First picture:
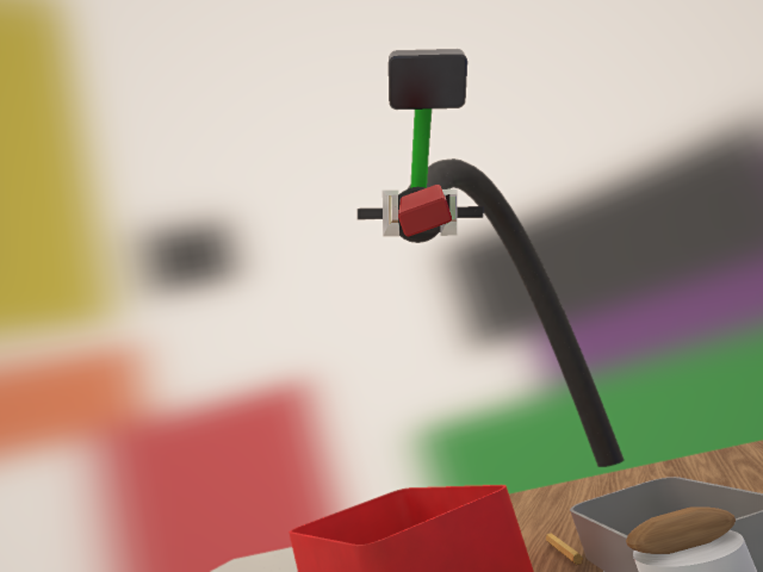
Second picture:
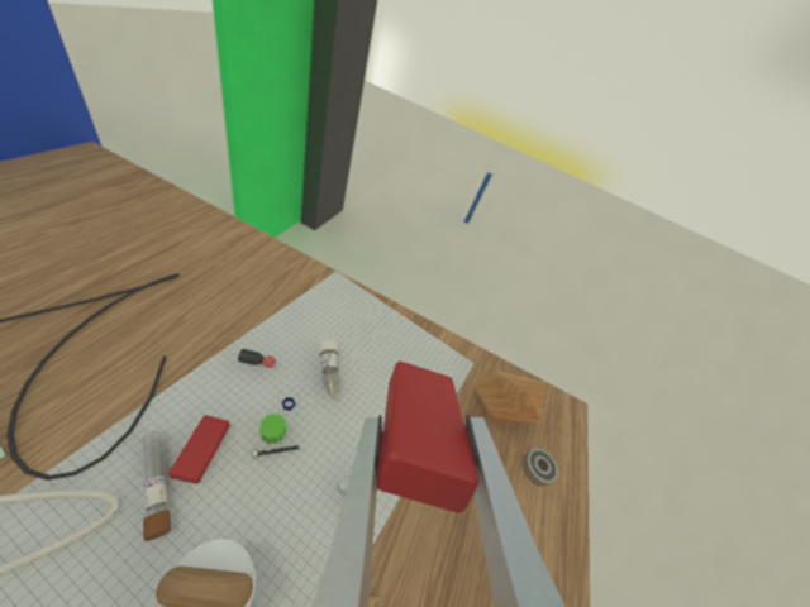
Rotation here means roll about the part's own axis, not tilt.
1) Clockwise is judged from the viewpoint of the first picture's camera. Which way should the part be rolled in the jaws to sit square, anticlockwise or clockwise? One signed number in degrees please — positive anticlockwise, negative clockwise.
-19
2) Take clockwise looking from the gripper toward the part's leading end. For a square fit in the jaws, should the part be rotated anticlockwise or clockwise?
Anticlockwise
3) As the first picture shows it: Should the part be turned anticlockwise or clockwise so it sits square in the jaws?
Clockwise
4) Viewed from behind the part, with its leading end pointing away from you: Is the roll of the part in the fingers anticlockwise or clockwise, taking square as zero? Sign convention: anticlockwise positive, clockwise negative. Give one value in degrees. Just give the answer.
-19
